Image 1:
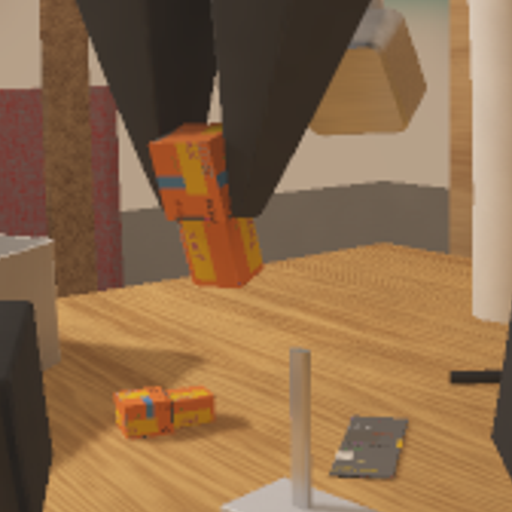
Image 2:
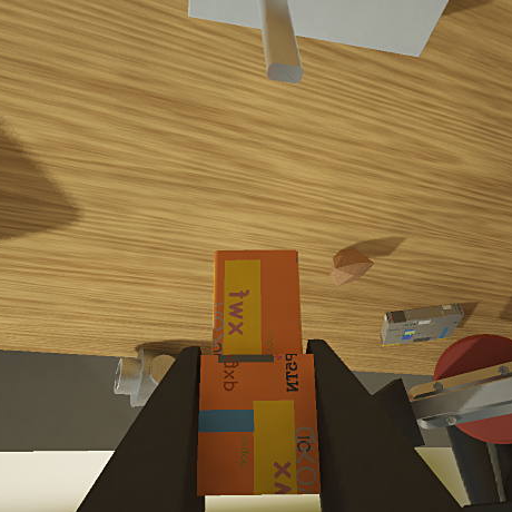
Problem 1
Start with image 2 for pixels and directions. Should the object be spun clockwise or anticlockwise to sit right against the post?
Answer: clockwise
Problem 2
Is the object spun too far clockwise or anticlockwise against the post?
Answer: anticlockwise
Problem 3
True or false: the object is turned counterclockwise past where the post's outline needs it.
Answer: True
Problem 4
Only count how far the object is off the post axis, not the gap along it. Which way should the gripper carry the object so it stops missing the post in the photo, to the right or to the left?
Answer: It should carry it to the right.
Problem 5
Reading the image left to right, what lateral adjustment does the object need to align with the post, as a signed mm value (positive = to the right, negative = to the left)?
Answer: +9.5 mm
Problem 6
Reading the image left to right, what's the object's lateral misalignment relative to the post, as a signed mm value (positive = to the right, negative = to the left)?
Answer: -9.5 mm
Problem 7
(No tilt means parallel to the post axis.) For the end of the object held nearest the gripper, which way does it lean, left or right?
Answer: left
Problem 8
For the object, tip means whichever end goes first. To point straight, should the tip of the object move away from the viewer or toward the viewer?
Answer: away
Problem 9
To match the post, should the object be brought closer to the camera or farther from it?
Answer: Closer
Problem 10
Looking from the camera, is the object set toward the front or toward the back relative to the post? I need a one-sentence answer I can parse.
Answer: It is set toward the back.
